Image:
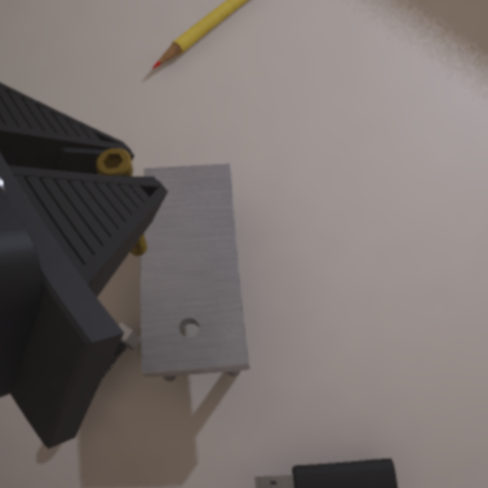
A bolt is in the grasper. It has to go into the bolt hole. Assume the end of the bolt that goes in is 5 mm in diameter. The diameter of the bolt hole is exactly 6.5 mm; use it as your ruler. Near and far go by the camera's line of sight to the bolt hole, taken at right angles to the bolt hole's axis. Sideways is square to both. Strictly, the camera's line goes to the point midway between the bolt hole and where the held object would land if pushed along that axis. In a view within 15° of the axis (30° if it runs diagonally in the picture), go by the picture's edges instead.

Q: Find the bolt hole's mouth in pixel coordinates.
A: [189, 327]
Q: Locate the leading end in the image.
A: [138, 248]
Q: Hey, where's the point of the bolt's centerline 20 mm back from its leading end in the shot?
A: [124, 203]
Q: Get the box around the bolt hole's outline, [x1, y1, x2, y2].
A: [178, 317, 199, 337]
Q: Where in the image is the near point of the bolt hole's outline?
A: [192, 336]
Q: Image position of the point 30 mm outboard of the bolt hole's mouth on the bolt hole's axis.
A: [175, 286]
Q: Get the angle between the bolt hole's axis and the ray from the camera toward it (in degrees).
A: 22.3
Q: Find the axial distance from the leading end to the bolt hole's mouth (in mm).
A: 37.6
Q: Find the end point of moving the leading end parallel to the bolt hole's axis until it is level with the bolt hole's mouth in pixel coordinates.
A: [161, 307]
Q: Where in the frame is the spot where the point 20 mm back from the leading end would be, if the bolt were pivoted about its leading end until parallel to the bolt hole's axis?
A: [122, 204]
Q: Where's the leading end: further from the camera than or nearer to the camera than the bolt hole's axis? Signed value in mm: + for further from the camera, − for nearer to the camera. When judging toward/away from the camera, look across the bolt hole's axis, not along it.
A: 9.9
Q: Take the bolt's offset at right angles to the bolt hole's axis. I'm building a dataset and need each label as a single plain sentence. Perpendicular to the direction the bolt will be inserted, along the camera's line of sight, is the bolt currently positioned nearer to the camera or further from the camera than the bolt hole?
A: It is positioned further from the camera.
